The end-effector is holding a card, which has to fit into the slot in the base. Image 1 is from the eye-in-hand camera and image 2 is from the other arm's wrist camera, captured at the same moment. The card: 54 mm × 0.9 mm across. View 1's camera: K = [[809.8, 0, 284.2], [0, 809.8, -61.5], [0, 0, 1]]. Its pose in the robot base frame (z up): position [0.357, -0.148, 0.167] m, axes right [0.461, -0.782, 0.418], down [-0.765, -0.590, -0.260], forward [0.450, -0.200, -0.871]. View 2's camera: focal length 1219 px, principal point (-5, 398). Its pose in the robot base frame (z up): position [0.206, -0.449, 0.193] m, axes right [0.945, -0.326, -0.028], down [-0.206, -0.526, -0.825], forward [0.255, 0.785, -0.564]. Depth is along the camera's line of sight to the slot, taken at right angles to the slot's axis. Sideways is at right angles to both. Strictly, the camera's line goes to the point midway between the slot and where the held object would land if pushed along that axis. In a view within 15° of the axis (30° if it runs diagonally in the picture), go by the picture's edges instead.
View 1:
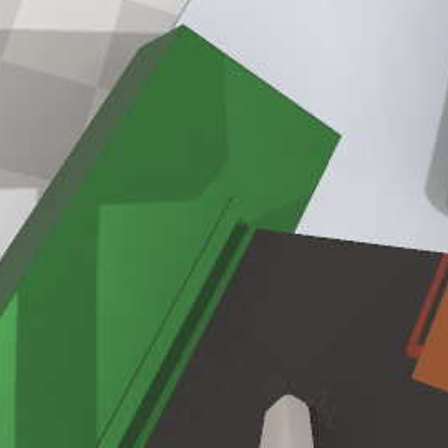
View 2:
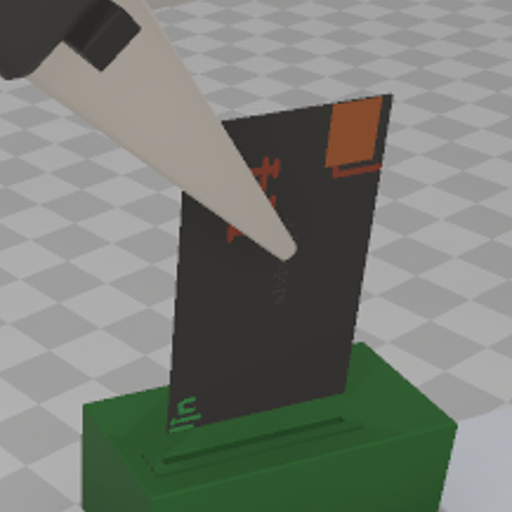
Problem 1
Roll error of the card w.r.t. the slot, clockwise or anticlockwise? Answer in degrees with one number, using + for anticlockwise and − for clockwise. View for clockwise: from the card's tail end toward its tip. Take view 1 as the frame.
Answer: 0

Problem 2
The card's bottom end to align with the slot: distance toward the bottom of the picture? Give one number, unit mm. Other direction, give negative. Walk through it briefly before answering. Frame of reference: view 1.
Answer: Tip at (191, 358), slot at (178, 349)
Gap along the axis ≈ 8.9 mm
Pushed straight in, it lands at (177, 349)
Its miss has a component of 0.7 px toward the bottom of the picture
Scale that way ≈ 5.5 px/mm
Offset = 0.7 / 5.5 = 0.1 mm
So: -0.1

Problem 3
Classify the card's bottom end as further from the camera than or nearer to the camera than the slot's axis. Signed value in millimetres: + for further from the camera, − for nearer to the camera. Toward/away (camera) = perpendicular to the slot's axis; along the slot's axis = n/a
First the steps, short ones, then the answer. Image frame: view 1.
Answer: View 1: tip at (191, 358), slot at (178, 349)
View 2: tip at (257, 412), slot at (254, 439)
Let g be the gap along the axis, d the offset away from view 1's camera, and s the offset downward in view 1
s ≈ 0.1 mm
In view 1 it looks 3.1 mm out along the axis: 0.35 g + 0.94 d = 3.1
In view 2 it looks 7.2 mm out along the axis: 0.81 g - 0.49 d - 0.32 s = 7.2
Solving: g = 8.9 mm, d = 0.0 mm
So: 0.0
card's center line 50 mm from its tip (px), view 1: (305, 425)
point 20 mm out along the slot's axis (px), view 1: (211, 369)
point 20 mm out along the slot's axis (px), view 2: (261, 378)
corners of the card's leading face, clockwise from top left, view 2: (171, 431), (338, 392), (340, 394), (172, 433)
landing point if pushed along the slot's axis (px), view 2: (254, 439)
